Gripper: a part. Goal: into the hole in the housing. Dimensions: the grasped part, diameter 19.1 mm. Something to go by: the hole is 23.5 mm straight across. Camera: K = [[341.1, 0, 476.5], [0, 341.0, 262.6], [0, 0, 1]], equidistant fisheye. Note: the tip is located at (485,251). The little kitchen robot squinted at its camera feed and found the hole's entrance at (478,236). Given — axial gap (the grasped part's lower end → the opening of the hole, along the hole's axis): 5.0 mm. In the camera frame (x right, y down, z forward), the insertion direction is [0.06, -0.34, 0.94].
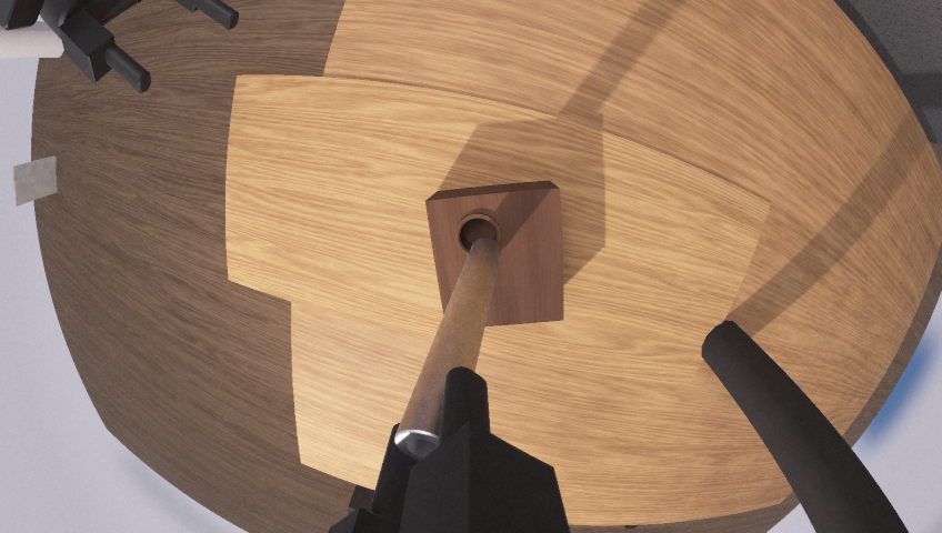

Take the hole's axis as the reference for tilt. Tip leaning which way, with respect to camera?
Toward the camera.
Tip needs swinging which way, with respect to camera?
Away from the camera.
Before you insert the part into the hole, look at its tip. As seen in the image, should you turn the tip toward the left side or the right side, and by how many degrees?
The left side, 4 degrees
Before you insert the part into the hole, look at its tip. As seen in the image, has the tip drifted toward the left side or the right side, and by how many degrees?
The right side, 4 degrees
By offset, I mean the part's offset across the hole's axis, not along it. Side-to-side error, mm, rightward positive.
6.4 mm
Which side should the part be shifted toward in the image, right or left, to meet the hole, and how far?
Left, 6.4 mm
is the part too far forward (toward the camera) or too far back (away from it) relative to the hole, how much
too far back, 7.5 mm
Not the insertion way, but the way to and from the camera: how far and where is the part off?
7.5 mm too far from the camera
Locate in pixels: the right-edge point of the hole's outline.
(496,239)
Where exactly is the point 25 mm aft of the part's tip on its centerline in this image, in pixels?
(480,270)
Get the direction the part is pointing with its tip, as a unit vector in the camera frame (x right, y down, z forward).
[0.15, -0.45, 0.88]
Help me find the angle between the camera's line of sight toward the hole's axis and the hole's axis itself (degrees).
16 degrees
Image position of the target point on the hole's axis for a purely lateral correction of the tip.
(477,238)
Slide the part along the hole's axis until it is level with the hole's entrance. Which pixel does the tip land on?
(486,249)
